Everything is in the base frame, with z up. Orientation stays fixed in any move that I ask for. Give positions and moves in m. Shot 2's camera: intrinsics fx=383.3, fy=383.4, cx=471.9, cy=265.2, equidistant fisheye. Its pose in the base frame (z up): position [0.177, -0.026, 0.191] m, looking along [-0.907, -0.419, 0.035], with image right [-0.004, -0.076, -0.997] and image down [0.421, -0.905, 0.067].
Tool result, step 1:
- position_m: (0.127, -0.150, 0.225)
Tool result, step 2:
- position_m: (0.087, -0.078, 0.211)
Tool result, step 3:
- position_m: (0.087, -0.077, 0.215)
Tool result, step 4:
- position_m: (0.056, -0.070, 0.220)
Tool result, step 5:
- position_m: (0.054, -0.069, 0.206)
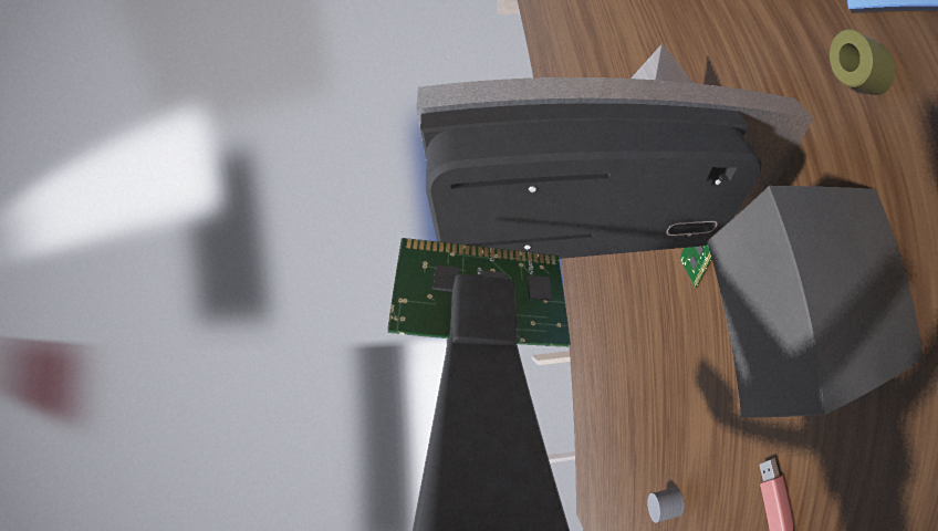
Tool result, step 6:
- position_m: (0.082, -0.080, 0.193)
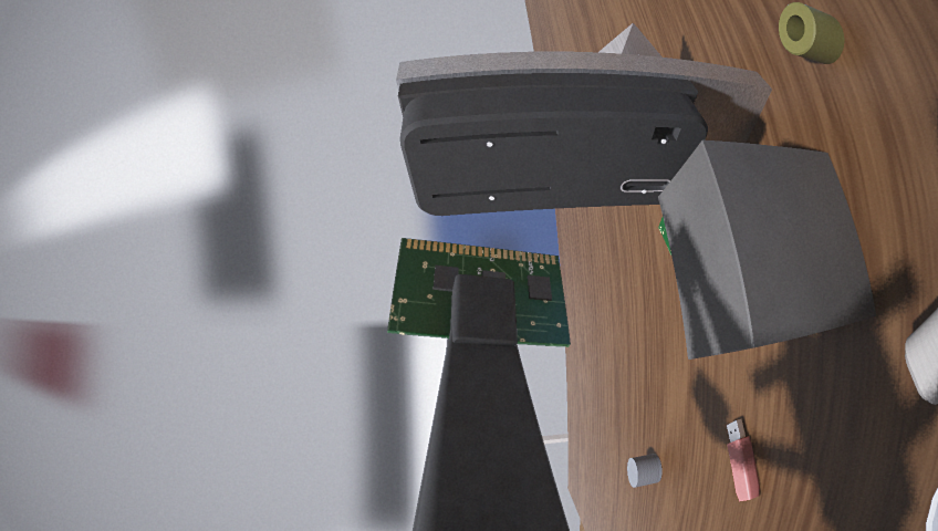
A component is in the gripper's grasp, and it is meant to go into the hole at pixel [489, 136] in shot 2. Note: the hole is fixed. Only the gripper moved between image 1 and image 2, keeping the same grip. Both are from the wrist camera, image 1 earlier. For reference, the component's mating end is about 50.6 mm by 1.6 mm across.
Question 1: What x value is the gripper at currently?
0.082
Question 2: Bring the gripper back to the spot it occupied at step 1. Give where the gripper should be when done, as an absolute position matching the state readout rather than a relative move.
(0.127, -0.150, 0.225)
